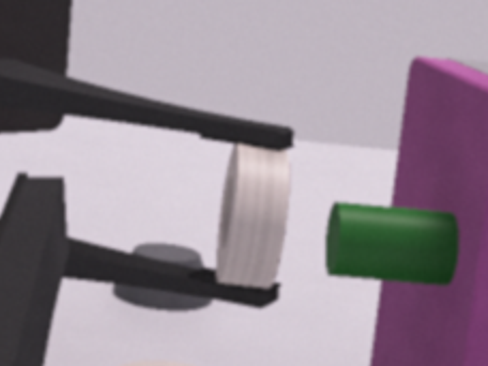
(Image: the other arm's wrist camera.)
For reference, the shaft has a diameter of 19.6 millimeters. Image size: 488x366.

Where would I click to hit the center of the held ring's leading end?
[276, 218]
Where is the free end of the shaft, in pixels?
[332, 238]
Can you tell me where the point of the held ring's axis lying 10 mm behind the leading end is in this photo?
[239, 213]
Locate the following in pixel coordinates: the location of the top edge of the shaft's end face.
[335, 201]
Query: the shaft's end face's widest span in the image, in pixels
74 px
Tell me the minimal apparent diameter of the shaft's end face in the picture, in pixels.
14 px
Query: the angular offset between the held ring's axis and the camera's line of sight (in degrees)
82 degrees
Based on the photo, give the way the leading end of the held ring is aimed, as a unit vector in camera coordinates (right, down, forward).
[0.99, 0.13, 0.11]
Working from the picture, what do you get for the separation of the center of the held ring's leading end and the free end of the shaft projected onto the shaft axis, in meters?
0.0146 m
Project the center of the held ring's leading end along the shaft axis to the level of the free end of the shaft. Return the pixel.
[330, 223]
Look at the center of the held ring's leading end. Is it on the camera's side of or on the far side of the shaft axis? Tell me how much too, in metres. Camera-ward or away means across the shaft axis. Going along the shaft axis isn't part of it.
Hard to tell from this view: probably between 0.0010 m to the camera's side and 0.0120 m to the far side. A closer look or another angle would help.
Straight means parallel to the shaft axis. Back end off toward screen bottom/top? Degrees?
Toward screen top, 2°
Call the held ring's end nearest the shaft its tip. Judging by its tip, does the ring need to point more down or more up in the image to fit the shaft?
up
